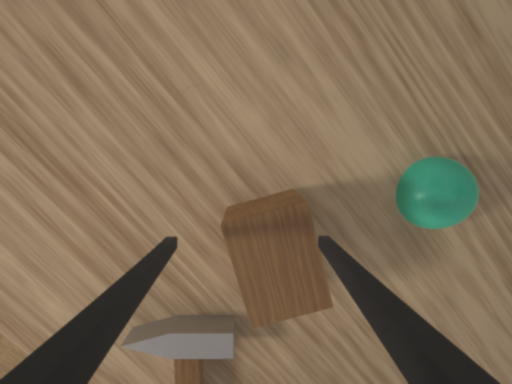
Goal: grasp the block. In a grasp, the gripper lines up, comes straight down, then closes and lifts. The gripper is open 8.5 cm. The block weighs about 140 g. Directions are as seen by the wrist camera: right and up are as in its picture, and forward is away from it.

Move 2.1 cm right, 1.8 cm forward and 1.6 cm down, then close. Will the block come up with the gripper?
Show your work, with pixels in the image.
Open fingertips: [216, 260] and [342, 259]
Their height above the table: 4.6 cm
Way in: clear.
The fingers overlap it by 0.8 cm from their tips.
Width at the pads: 5.9 cm
Once gripped, the pads press on it about 15° from head-on.
Weight: about 140 g
Center of mass: [274, 251], 0.2 cm horizontally from the middle of where it's gripped
The pads can hold that.
Answer: Yes

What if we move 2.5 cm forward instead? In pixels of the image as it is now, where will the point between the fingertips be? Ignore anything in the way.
[249, 234]

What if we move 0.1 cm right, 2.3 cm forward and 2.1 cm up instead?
[250, 205]

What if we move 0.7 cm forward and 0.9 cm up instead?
[248, 224]

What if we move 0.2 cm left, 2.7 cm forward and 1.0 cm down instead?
[246, 247]
